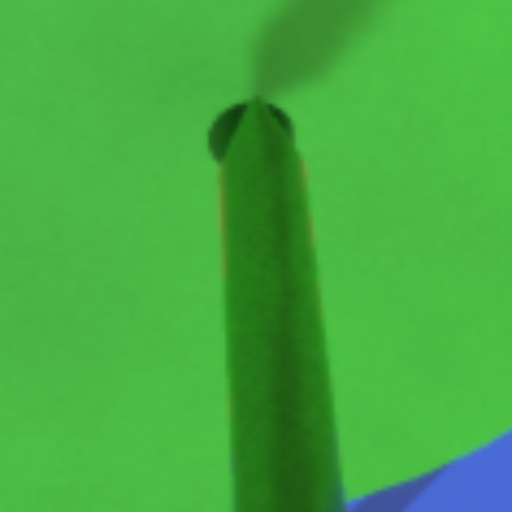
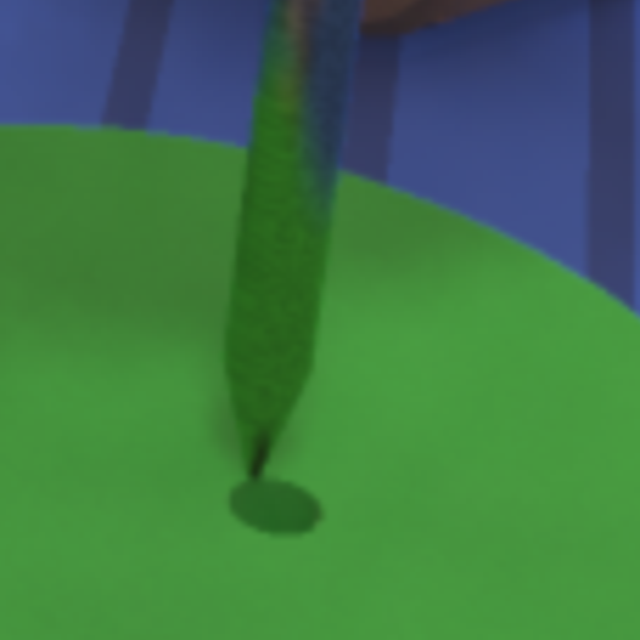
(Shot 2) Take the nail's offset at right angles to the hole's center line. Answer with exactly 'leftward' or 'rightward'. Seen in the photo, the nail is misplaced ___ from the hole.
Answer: leftward

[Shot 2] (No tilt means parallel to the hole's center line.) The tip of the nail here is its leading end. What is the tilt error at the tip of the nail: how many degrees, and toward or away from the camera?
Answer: 2° toward the camera

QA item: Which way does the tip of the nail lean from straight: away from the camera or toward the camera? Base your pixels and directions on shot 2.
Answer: The tip leans 2° toward the camera.

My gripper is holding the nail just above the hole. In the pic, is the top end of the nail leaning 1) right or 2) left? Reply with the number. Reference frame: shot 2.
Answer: 2

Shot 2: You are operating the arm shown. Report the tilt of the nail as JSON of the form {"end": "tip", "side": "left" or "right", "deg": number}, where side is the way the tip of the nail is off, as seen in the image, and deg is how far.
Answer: {"end": "tip", "side": "right", "deg": 3}

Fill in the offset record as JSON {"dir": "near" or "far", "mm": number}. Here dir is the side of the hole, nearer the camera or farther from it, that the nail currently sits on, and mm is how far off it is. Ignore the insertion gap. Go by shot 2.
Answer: {"dir": "far", "mm": 3}

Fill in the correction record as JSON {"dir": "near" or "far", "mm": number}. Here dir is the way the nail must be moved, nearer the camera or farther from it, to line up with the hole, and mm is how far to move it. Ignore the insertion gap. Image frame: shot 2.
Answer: {"dir": "near", "mm": 3}
